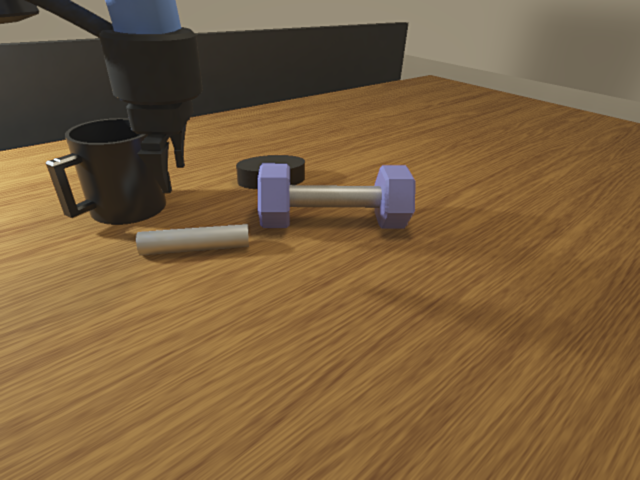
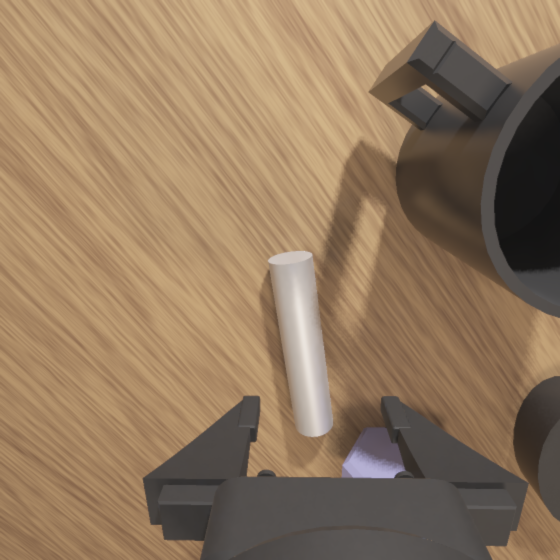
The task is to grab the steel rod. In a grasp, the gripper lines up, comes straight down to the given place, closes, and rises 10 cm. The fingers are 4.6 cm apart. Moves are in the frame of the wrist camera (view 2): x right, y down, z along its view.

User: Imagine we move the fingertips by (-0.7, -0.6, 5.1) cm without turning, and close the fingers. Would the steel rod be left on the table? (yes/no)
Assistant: yes

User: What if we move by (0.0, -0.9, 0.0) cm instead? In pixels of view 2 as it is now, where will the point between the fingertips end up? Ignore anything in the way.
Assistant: (320, 379)

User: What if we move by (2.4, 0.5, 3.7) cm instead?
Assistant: (361, 388)

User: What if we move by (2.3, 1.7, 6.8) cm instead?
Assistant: (348, 394)

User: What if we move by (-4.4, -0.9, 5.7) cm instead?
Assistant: (226, 351)

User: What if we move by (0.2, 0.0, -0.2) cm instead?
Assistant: (325, 404)

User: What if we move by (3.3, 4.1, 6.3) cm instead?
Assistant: (368, 440)

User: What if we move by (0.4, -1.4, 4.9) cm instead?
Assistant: (317, 344)

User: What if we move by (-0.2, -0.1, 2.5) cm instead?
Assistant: (310, 382)
